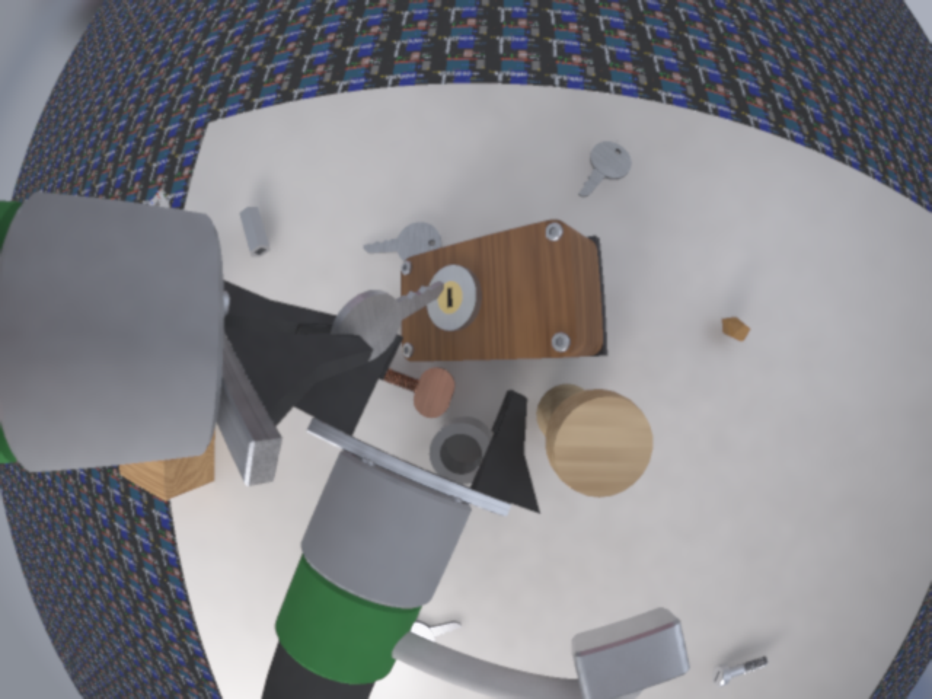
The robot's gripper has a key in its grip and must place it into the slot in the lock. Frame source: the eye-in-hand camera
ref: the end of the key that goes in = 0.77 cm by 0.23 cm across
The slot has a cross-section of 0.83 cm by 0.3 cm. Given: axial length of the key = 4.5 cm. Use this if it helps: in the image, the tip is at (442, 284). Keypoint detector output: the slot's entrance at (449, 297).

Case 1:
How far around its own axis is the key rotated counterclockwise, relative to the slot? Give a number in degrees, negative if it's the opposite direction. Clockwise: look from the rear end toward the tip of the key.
-35
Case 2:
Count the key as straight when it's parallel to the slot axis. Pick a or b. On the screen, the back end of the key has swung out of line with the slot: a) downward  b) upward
a
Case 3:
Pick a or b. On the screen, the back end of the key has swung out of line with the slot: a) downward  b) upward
a
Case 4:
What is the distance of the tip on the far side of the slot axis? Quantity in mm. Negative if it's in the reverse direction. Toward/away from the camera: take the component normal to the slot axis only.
-12.7
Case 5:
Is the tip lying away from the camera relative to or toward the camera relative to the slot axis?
toward
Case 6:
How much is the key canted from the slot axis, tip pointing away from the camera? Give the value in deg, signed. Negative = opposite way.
-7
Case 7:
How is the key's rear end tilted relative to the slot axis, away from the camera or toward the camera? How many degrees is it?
away, 7 deg
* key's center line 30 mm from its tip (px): (372, 324)
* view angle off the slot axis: 42 deg
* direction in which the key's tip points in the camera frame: [0.70, -0.50, 0.51]
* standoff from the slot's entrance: 19.1 mm
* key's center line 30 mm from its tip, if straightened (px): (373, 272)
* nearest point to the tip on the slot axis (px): (416, 292)
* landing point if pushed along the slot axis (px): (475, 290)
